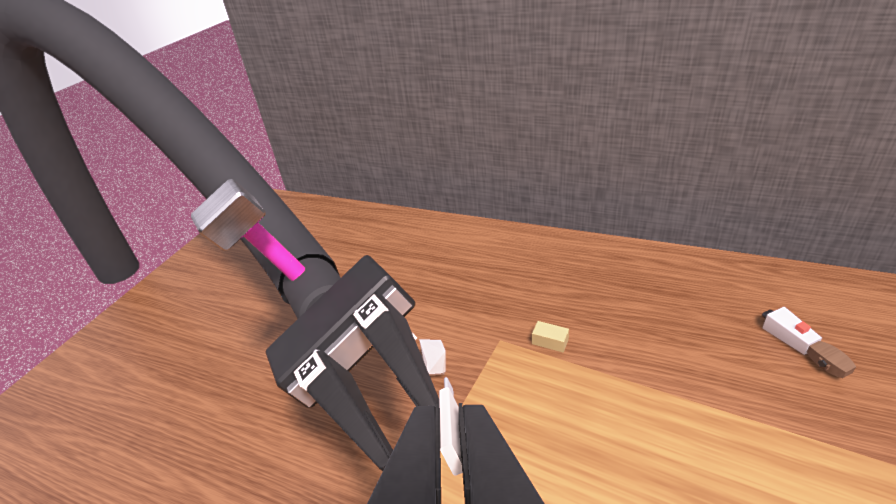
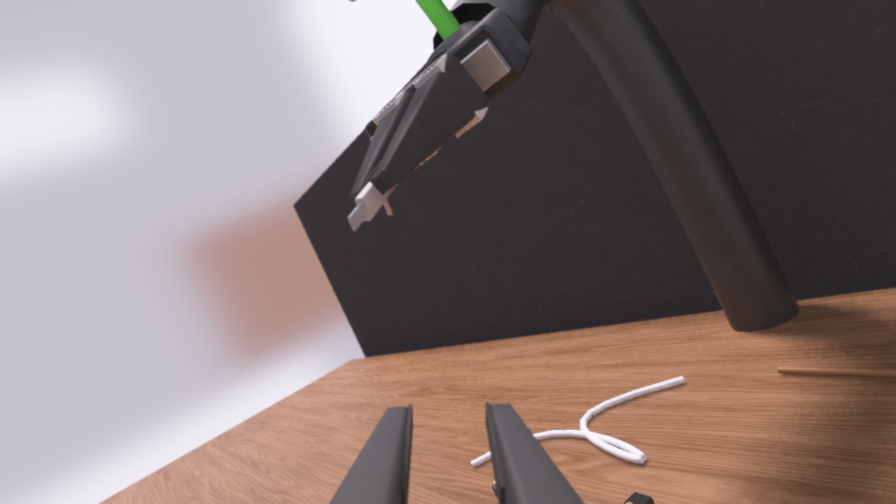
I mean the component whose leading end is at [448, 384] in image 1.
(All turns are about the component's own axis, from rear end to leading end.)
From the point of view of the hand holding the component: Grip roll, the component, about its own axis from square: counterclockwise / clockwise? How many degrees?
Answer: 23° counterclockwise

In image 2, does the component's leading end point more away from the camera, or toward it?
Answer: toward

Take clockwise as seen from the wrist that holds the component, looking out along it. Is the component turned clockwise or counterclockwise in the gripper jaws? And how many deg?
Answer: 23° counterclockwise

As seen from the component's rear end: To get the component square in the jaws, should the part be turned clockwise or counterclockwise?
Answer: clockwise
